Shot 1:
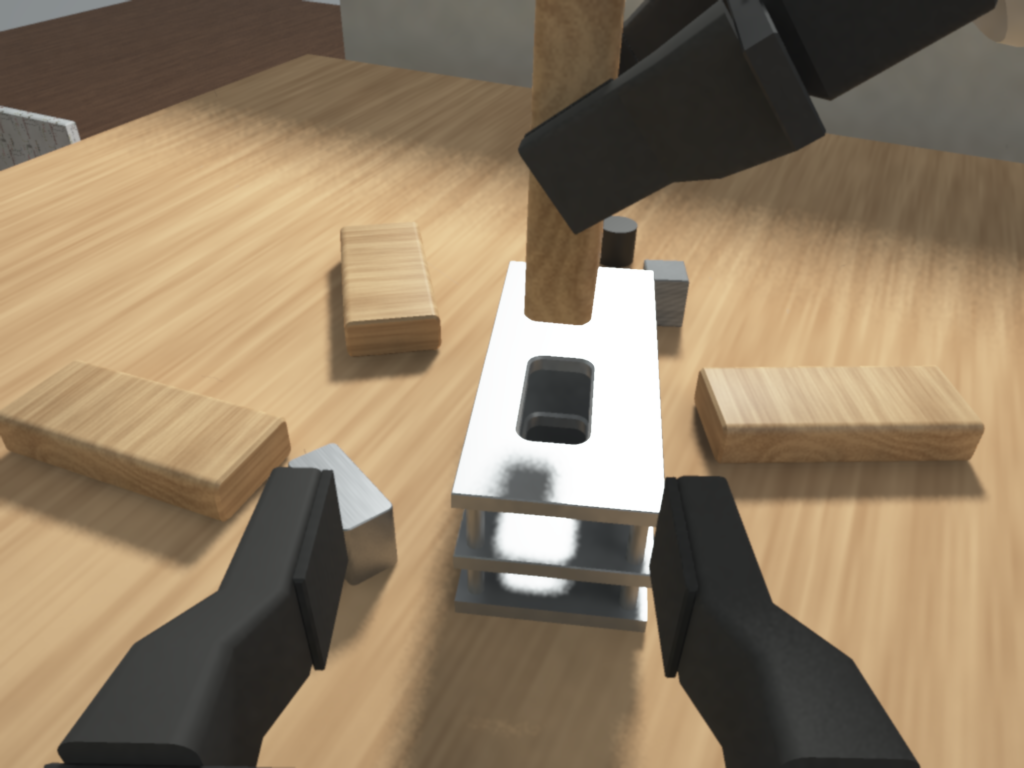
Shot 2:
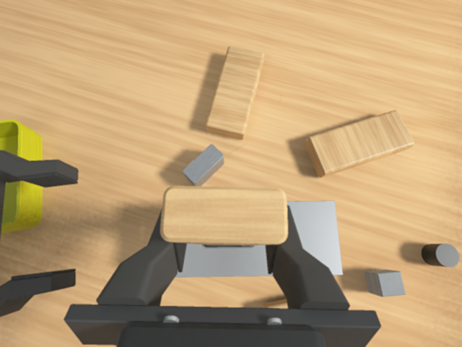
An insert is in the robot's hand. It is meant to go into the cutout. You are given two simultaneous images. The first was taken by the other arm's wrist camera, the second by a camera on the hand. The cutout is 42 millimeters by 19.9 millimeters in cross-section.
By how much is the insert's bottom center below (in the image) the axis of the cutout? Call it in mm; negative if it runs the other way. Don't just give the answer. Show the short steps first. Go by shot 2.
Bottom at (227, 230), cutout at (227, 233)
Gap along the axis ≈ 37.0 mm
Pushed straight in, it lands at (227, 233)
Its miss has a component of 0.2 px toward the top of the picture
Scale that way ≈ 1.34 px/mm
Offset = 0.2 / 1.34 = 0.1 mm
So: -0.1

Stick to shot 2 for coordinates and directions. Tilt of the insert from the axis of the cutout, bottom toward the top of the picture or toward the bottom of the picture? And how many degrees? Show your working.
Bottom at (227, 230)
50 mm back along its center line: (226, 224)
If it were straight, that would be at (226, 223)
The difference has a component of 0.7 px toward the bottom of the picture
At about 2.19 px/mm, that's 0.7 / 2.19 = 0.3 mm
Its top leans asin(0.3 / 50) = 0° that way
So: 0 degrees
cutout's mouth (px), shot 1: (557, 396)
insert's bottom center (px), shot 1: (563, 288)
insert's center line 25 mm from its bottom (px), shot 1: (569, 203)
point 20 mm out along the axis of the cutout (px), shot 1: (560, 340)
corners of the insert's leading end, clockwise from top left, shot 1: (543, 255), (596, 260), (586, 327), (526, 321)
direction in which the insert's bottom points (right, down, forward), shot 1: [-0.02, 0.81, 0.59]
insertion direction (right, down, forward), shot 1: [-0.02, 0.81, 0.59]
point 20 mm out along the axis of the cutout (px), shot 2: (227, 232)
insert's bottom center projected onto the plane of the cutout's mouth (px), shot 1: (556, 396)
